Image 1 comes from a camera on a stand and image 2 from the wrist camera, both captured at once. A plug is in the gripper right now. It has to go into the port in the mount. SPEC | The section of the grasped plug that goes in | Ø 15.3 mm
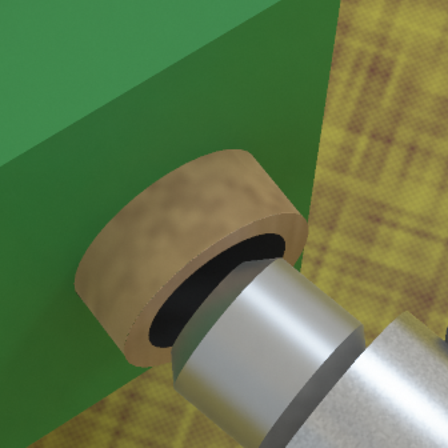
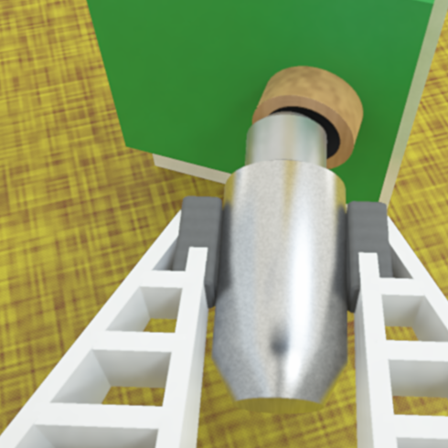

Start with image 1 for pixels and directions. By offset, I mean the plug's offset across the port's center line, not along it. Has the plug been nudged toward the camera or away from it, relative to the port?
Toward it
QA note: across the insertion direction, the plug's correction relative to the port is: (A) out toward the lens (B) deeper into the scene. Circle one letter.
B
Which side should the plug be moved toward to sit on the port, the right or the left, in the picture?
right
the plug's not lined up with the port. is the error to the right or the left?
to the left
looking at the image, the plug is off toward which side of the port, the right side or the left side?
the left side
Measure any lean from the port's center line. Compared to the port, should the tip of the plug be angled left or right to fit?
Right.
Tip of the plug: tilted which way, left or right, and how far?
12° to the left
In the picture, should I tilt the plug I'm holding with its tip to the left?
No
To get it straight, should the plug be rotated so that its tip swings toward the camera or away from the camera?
Away from the camera
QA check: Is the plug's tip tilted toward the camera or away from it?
The tip is tilted 12° toward the camera.
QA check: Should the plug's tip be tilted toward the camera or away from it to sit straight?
The tip should be tilted 12° away from the camera.
